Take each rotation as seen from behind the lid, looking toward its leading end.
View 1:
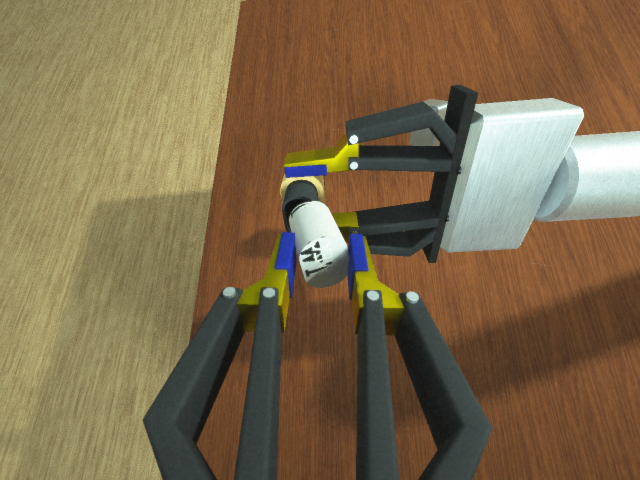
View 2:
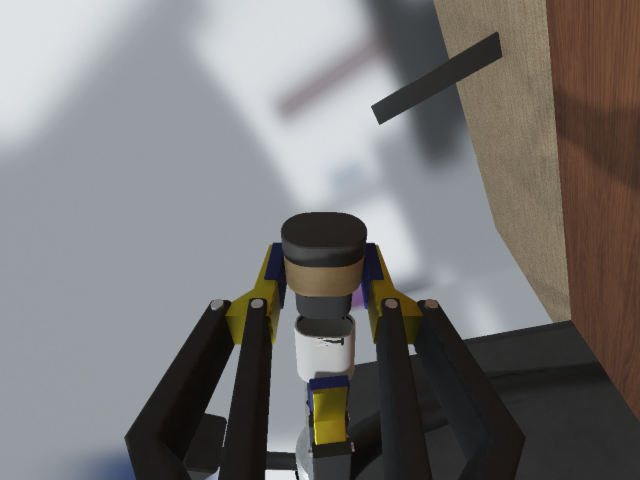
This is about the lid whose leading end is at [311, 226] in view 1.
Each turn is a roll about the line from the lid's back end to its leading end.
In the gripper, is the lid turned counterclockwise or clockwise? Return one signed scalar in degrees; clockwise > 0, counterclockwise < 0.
-10
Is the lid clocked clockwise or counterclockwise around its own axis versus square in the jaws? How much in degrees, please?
counterclockwise, 10°
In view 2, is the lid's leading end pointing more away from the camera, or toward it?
toward
